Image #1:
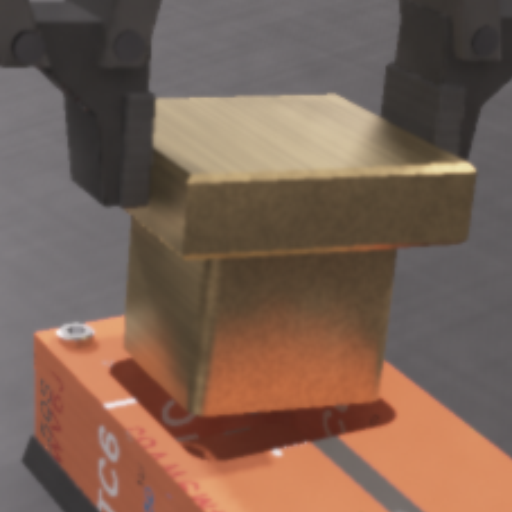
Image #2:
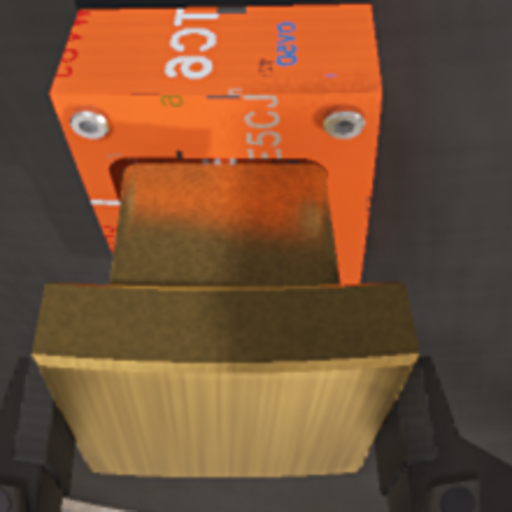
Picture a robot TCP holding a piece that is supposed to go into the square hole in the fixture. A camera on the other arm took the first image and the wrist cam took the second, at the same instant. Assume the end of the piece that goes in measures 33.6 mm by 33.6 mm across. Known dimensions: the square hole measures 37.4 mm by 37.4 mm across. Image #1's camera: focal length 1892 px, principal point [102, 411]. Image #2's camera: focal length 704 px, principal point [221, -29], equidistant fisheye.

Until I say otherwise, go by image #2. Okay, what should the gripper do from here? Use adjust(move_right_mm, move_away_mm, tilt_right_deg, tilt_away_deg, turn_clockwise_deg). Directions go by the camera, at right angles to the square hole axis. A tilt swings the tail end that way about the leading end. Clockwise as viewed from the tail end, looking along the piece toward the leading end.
adjust(-0.3, 2.1, -4, 5, -5)
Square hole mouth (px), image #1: [249, 391]
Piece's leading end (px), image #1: [248, 370]
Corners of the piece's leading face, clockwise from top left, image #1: [117, 342], [296, 329], [386, 400], [192, 417]
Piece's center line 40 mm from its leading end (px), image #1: [270, 131]
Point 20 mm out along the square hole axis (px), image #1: [256, 279]
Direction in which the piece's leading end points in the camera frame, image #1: [-0.06, 0.92, 0.38]
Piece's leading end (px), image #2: [224, 226]
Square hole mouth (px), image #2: [223, 219]
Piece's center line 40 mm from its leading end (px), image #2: [225, 435]
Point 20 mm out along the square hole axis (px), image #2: [214, 316]
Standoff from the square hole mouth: 3 mm
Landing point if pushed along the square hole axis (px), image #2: [225, 213]
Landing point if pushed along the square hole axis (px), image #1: [247, 385]
